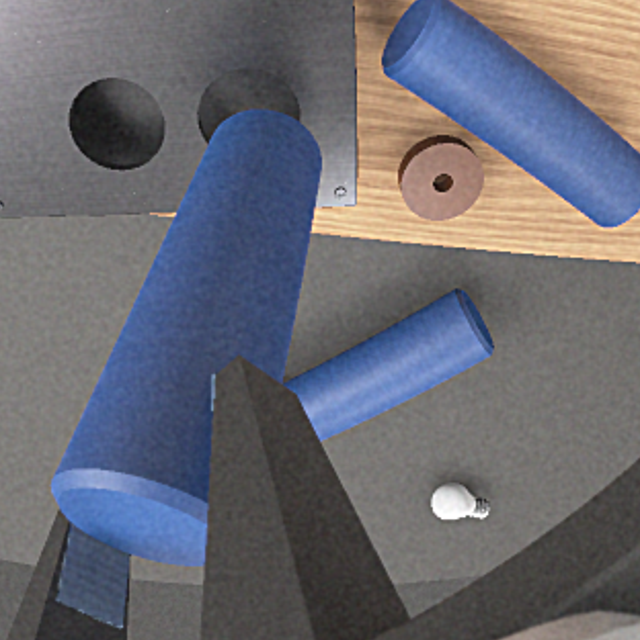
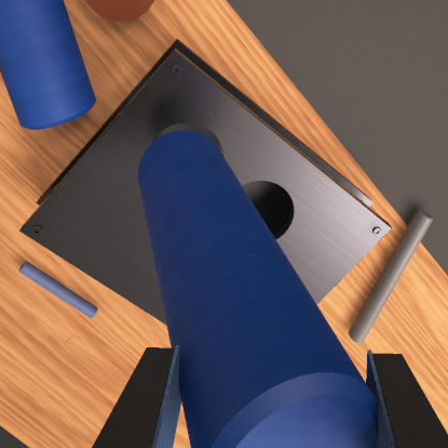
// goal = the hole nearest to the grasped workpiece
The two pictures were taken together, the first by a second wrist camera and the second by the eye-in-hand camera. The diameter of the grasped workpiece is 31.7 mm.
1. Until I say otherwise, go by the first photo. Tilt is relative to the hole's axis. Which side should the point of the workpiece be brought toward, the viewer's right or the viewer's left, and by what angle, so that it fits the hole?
The viewer's left, 7.3°

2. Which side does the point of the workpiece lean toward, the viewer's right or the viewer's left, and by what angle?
The viewer's right, 7.3°

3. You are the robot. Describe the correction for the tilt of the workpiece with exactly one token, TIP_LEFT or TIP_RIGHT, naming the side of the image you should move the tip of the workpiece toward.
TIP_LEFT

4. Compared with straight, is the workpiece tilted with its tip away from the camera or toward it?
It's tilted with its tip toward the camera.

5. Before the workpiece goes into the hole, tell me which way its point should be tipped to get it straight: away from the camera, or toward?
Away

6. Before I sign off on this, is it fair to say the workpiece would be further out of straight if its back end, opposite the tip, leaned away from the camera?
Yes

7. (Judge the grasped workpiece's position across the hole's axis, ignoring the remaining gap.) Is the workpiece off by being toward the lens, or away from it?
Away from the lens, 3 mm.

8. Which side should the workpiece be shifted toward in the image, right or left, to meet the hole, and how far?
Left, 6 mm
